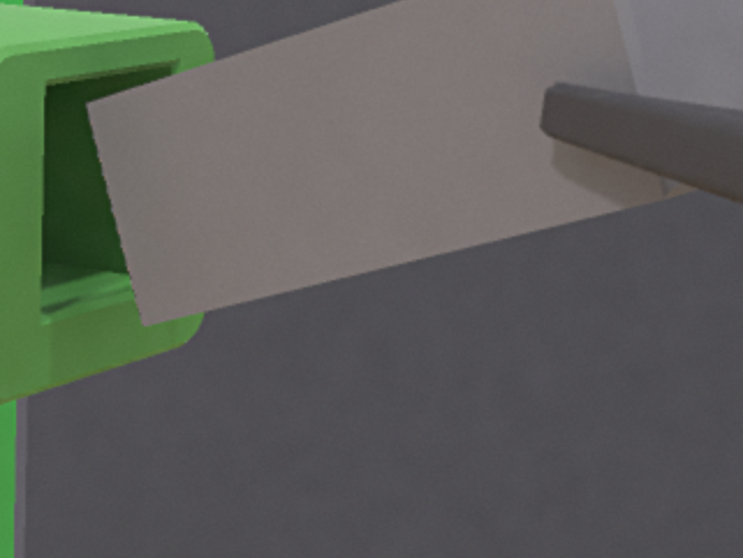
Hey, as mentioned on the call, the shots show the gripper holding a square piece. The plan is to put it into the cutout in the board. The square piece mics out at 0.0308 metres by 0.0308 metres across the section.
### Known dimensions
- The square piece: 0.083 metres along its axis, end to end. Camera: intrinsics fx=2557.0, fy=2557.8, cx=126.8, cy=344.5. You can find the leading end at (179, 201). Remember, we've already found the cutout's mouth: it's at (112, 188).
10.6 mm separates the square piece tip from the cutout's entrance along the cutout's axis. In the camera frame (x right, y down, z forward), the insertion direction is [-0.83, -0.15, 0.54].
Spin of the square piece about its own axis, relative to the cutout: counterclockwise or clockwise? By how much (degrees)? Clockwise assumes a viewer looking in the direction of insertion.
0°
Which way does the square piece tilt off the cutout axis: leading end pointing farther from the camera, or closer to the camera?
Farther
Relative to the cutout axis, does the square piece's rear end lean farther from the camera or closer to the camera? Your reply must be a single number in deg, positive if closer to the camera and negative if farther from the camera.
10
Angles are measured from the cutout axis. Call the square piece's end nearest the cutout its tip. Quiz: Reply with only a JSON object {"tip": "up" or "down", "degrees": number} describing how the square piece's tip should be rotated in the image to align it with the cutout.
{"tip": "up", "degrees": 18}
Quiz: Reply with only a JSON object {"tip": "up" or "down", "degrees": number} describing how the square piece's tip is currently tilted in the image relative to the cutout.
{"tip": "down", "degrees": 18}
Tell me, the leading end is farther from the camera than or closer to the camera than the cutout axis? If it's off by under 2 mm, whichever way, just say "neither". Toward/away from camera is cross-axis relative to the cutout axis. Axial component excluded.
neither
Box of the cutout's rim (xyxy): [44, 66, 177, 317]
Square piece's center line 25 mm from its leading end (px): (319, 161)
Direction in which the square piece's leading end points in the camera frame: [-0.73, 0.18, 0.66]
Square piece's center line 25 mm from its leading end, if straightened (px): (336, 223)
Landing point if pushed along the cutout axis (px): (116, 193)
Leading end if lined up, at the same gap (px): (175, 197)
